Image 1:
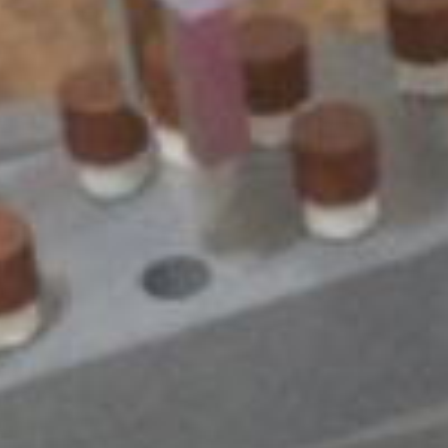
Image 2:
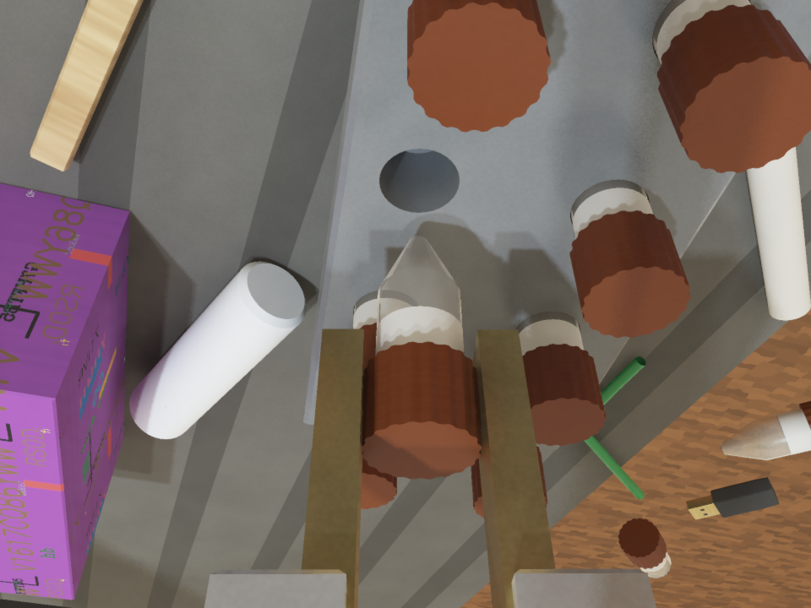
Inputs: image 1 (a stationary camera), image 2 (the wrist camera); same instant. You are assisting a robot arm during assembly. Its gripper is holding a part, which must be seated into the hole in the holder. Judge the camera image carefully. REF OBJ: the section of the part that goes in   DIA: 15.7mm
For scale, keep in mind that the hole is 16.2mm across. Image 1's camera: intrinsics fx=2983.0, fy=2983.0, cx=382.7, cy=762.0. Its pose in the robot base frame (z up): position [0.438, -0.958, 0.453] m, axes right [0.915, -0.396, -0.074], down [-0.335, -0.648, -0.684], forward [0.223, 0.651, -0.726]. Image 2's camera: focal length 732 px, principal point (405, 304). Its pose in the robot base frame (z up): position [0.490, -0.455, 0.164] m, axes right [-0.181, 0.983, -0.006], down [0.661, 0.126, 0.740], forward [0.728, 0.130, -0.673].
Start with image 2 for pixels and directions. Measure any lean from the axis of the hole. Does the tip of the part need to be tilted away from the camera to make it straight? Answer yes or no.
yes

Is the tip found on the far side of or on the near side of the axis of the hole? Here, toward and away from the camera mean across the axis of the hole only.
far side

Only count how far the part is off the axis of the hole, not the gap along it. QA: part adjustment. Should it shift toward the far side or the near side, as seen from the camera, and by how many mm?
Near side, 8.7 mm
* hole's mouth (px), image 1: (176, 277)
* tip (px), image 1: (205, 231)
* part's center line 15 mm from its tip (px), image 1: (199, 174)
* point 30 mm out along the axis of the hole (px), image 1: (159, 166)
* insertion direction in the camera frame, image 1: [0.07, 0.68, 0.73]
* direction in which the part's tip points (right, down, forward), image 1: [0.03, 0.71, 0.71]
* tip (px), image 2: (418, 242)
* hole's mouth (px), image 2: (419, 182)
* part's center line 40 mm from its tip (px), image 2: (420, 414)
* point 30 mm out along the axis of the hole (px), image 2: (420, 290)
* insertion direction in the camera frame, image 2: [0.01, -0.74, 0.67]
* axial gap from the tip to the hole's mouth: 8.6 mm
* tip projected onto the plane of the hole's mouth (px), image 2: (418, 214)
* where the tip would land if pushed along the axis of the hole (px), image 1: (209, 262)

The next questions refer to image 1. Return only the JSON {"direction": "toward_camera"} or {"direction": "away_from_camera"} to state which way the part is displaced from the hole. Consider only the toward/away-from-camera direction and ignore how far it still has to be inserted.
{"direction": "away_from_camera"}
